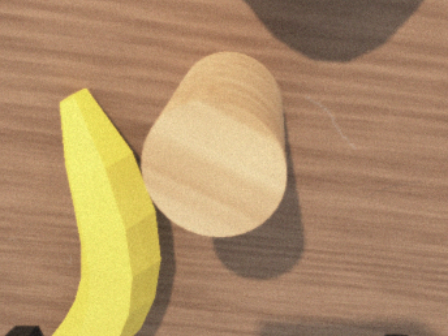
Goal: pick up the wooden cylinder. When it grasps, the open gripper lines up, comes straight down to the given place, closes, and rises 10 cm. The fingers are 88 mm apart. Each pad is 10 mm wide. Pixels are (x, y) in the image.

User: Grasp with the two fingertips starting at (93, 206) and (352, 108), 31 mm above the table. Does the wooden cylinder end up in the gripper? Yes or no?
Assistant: Yes
